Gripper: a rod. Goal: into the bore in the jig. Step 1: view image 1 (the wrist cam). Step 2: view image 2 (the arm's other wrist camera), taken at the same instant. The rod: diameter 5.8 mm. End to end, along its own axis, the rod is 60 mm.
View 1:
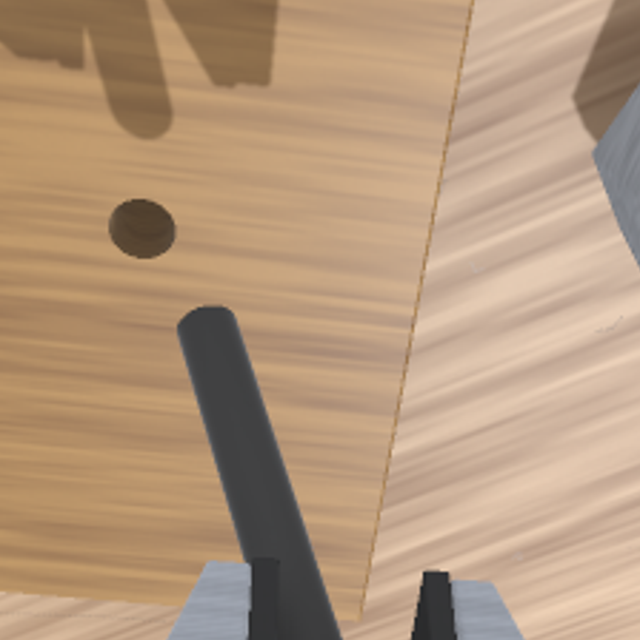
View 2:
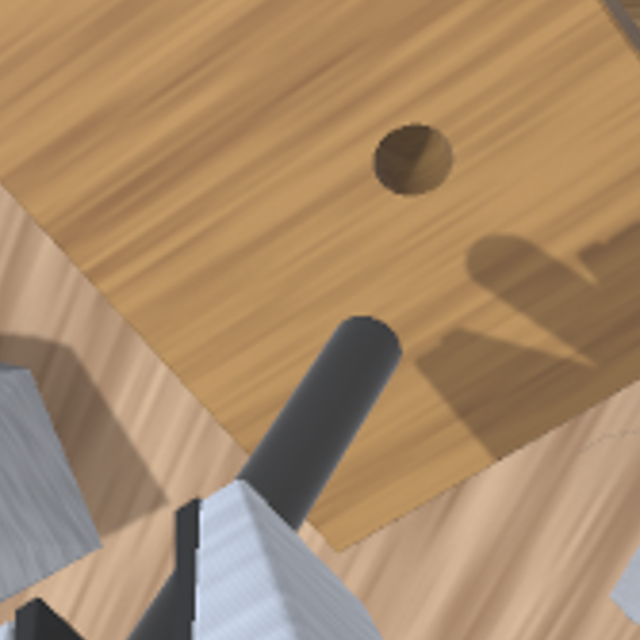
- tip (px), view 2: x=367, y=347
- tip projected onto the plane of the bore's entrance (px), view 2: x=348, y=222
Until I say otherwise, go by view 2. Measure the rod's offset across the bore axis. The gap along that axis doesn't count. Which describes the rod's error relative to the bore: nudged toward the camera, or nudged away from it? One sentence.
It's nudged away from the camera.
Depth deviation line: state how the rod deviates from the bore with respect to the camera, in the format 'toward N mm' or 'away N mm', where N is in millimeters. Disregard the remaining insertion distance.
away 5.0 mm
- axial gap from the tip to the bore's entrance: 21.4 mm
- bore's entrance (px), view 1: x=142, y=229
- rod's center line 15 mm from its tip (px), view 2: x=305, y=443
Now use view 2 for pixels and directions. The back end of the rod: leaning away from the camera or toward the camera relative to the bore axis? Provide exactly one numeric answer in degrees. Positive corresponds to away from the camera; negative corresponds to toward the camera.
-5
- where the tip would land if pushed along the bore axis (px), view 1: x=219, y=224
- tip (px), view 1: x=206, y=327
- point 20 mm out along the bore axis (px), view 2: x=438, y=271
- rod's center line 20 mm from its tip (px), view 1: x=257, y=490
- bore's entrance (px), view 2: x=413, y=160
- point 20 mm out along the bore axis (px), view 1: x=120, y=325
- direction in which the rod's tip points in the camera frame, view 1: [-0.30, -0.77, 0.57]
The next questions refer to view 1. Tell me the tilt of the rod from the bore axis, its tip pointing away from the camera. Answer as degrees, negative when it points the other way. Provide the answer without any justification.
-13
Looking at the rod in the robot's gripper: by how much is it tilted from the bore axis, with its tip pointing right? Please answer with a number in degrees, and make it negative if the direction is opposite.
-19
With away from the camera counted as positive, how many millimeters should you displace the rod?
2.4 mm
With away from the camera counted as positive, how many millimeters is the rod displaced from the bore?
-2.4 mm
